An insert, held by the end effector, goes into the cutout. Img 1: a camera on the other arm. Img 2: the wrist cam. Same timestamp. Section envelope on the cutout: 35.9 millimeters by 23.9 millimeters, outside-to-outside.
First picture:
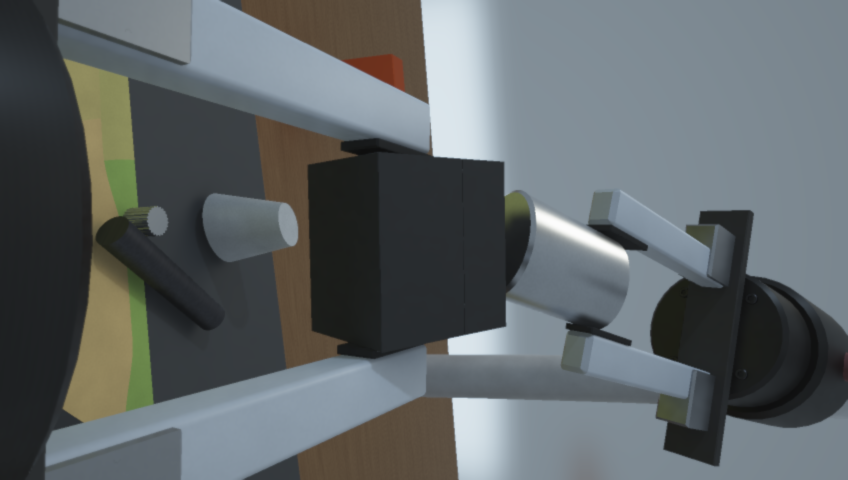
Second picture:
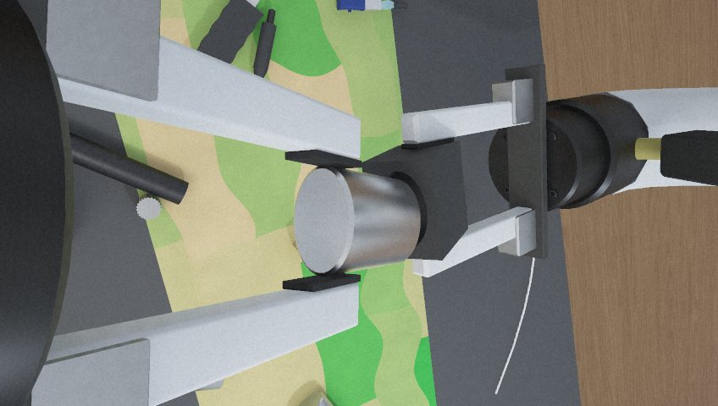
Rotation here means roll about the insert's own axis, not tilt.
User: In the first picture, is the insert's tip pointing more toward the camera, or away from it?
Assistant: toward
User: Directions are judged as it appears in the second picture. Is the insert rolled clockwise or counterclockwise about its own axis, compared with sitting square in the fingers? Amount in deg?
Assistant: 0 deg
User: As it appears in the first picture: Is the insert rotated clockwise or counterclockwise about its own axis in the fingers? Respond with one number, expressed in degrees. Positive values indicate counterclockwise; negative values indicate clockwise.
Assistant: 0
